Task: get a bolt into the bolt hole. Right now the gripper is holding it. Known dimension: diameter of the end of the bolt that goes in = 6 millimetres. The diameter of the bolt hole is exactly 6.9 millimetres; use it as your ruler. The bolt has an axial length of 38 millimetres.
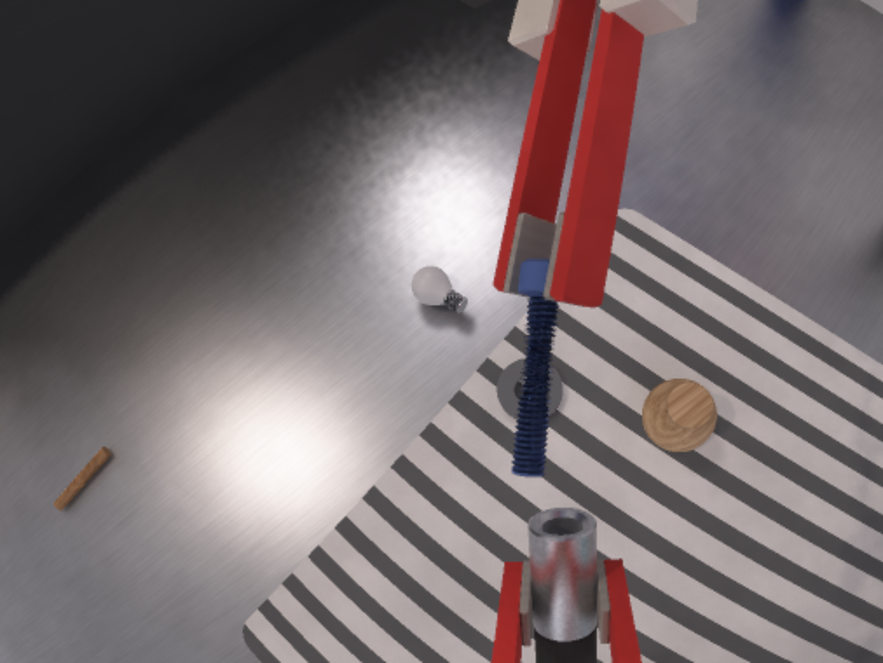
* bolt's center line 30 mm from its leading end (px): (543, 306)
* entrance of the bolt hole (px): (562, 522)
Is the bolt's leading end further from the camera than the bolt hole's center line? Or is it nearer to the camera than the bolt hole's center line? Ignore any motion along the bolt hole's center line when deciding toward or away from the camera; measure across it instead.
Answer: further
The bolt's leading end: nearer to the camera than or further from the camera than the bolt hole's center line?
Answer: further
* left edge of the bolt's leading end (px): (511, 472)
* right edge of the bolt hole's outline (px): (582, 521)
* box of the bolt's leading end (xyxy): [511, 470, 544, 477]
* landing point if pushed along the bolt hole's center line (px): (529, 510)
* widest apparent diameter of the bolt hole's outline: 41 px
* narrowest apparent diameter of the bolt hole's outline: 19 px
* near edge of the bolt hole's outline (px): (563, 532)
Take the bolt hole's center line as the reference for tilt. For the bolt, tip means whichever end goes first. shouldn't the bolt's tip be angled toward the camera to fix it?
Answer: no
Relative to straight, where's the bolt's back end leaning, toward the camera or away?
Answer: It's leaning away from the camera.
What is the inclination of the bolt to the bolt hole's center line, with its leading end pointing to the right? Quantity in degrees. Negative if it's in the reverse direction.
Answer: -7
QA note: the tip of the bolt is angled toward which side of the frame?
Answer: Left
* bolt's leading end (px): (527, 473)
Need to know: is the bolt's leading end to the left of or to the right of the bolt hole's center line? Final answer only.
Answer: left
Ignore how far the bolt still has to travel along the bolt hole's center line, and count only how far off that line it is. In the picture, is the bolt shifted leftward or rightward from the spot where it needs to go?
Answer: It's shifted leftward.
